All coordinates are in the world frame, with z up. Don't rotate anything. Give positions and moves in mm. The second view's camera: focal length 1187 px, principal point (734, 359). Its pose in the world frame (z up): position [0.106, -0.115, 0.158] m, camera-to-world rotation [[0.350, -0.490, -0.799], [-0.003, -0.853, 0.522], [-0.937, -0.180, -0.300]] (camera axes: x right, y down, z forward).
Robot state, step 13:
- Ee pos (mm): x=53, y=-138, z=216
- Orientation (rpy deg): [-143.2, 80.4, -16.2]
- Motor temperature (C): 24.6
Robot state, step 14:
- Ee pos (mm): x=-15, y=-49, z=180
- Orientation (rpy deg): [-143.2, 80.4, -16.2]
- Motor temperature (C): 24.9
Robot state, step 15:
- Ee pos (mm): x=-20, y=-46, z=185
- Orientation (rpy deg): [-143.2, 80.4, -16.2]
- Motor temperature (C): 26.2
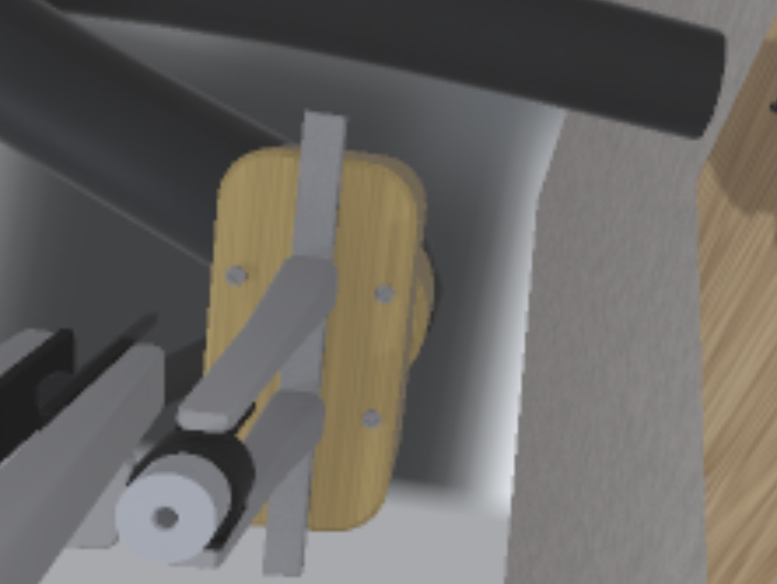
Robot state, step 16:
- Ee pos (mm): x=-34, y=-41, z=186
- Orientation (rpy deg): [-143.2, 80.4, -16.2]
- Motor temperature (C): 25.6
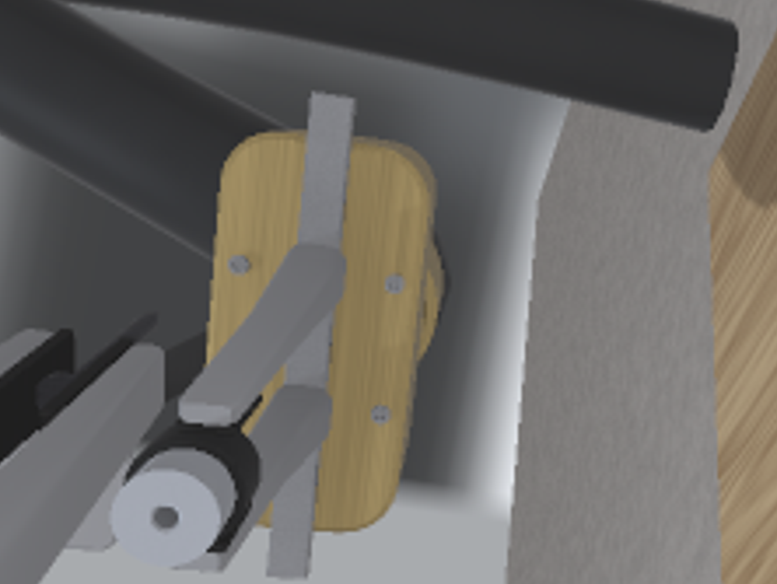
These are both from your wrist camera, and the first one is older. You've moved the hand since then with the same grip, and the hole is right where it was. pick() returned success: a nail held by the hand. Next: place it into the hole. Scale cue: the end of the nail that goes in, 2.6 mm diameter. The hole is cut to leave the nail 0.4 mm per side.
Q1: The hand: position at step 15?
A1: x=-20, y=-46, z=185

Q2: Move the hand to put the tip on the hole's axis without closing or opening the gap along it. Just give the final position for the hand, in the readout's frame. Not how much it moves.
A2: x=-53, y=-63, z=181

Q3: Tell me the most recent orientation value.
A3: [-143.2, 80.4, -16.2]
